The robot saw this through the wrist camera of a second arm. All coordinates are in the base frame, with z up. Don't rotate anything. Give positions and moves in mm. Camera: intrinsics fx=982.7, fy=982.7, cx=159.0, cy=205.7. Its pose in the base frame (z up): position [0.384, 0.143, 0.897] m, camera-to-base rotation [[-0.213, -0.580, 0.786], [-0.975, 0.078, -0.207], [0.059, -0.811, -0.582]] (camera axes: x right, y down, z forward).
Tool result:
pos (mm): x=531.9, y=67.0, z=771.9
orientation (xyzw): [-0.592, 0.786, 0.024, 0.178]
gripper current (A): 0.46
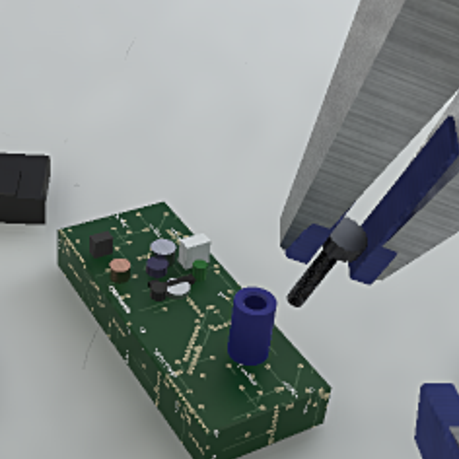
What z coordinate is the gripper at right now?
771.9
